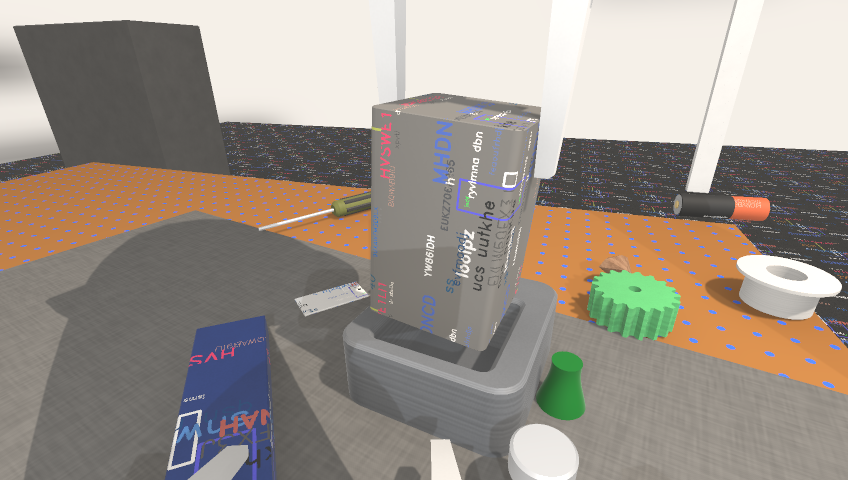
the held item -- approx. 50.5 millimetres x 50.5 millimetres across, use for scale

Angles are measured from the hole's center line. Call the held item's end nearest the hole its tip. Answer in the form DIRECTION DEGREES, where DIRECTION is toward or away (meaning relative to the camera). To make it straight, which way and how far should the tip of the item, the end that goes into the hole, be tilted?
toward 2.7
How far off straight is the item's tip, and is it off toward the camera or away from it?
2.7°, away from the camera
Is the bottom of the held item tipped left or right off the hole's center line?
Left
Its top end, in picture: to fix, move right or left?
left
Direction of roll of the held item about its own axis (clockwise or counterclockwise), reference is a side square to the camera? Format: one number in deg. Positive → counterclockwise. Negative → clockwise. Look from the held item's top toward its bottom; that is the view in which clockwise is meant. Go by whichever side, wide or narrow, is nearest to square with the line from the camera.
-19.8
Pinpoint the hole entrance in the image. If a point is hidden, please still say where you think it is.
[450, 316]
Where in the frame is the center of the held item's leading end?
[448, 298]
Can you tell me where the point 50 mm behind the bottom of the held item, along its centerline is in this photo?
[460, 190]
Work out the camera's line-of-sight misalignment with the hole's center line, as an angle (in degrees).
55.4 degrees
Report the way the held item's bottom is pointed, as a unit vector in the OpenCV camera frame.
[-0.07, 0.89, 0.46]
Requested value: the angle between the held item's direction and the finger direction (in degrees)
6.3 degrees
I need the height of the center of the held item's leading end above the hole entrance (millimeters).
8.8 mm
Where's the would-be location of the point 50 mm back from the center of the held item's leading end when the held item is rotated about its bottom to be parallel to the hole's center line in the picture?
[449, 188]
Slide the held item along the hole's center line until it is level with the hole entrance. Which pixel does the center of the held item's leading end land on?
[447, 314]
